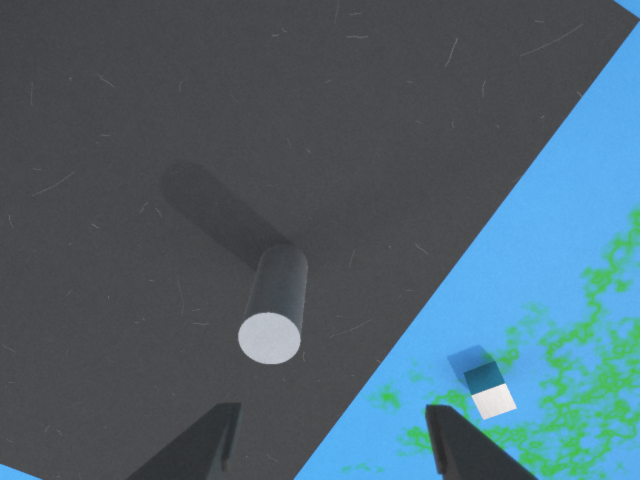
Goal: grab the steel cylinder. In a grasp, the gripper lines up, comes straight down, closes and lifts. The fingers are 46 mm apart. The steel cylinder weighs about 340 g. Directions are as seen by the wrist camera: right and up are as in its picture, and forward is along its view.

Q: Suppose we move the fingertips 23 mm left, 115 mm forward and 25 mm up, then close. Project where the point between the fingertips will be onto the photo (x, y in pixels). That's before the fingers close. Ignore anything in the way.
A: [278, 276]

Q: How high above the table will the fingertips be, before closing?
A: 47 mm

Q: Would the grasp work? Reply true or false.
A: false

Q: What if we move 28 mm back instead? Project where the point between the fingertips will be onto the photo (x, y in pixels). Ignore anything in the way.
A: [337, 454]

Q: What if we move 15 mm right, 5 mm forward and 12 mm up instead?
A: [391, 358]

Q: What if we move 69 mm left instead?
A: [61, 408]

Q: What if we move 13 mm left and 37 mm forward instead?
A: [290, 371]

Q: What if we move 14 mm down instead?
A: [333, 465]

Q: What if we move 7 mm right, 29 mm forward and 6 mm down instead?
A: [352, 397]
